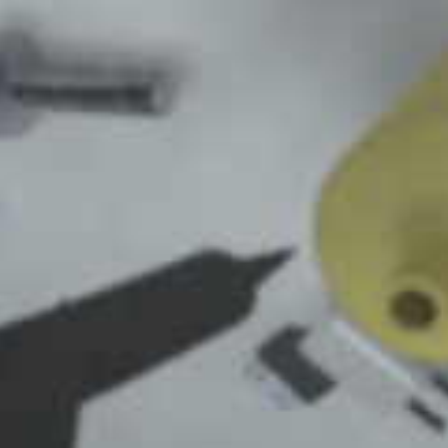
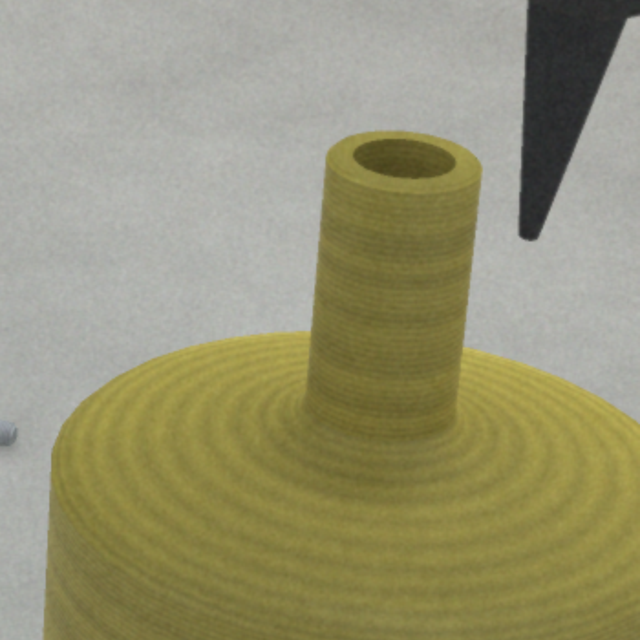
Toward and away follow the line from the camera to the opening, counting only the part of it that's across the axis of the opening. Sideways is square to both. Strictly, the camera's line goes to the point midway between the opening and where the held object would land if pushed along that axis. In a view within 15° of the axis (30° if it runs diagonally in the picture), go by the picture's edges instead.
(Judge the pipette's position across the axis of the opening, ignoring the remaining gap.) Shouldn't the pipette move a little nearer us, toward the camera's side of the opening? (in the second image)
No
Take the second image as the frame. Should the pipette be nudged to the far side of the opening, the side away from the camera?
Yes
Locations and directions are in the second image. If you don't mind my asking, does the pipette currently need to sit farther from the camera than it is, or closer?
farther
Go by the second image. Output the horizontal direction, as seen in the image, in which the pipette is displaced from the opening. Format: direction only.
right
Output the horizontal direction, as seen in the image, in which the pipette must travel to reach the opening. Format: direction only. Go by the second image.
left
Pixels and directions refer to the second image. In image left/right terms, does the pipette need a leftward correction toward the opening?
Yes
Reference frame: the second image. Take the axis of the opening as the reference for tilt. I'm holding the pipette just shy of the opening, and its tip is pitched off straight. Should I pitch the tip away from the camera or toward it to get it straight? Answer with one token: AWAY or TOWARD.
TOWARD
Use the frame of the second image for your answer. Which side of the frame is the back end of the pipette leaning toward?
Right
